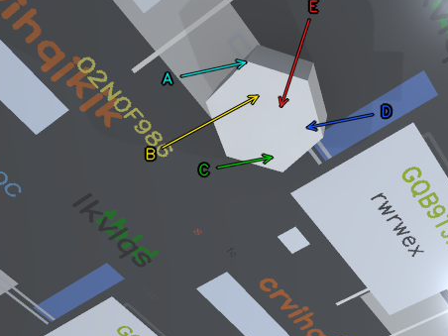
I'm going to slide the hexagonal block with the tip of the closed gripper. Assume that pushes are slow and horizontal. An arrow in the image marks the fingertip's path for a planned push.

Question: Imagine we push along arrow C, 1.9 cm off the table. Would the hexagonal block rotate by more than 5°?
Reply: Yes
